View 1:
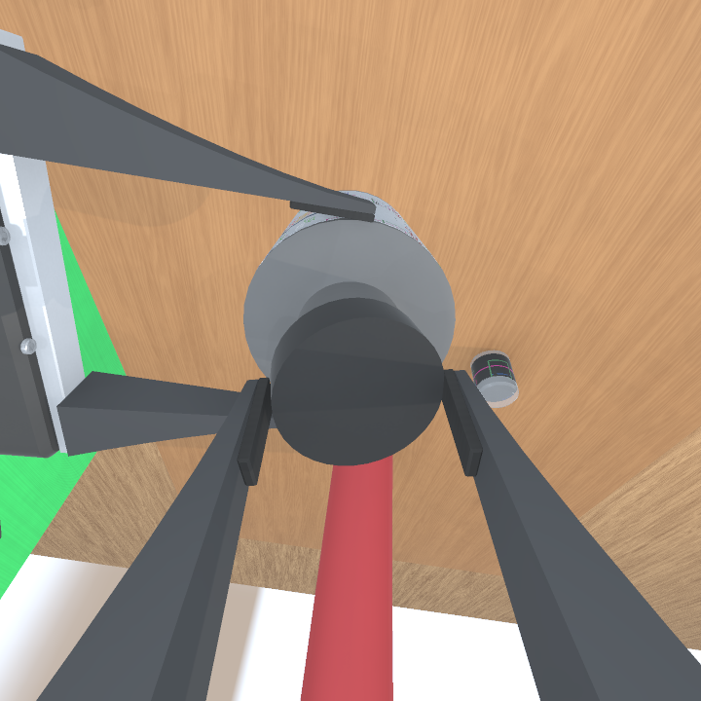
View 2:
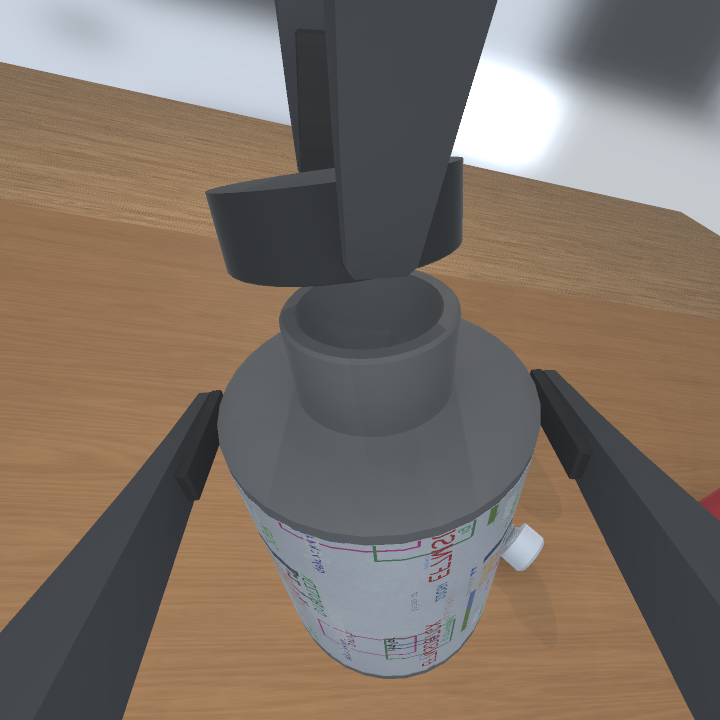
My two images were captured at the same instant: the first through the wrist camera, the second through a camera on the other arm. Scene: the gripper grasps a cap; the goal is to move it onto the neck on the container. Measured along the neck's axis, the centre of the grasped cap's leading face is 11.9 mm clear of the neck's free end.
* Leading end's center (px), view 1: (350, 372)
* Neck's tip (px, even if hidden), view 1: (350, 361)
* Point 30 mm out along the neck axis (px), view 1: (352, 429)
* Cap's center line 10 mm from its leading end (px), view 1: (359, 393)
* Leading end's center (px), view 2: (344, 249)
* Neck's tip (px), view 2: (368, 304)
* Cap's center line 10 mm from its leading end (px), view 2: (335, 188)
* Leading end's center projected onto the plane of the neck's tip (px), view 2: (350, 307)
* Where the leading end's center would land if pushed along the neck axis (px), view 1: (350, 350)

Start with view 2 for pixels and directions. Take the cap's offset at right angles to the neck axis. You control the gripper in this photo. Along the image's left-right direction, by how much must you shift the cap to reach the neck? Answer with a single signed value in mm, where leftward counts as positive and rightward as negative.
-3.6 mm

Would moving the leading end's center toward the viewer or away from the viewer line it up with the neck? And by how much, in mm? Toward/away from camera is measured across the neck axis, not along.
Away, 0.6 mm

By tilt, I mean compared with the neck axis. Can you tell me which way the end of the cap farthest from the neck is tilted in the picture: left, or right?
Left

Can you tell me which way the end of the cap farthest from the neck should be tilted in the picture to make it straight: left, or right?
Right

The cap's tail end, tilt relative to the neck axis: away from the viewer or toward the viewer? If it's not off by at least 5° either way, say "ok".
Away

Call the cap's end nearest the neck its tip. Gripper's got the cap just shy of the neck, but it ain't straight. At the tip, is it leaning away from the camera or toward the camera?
Toward
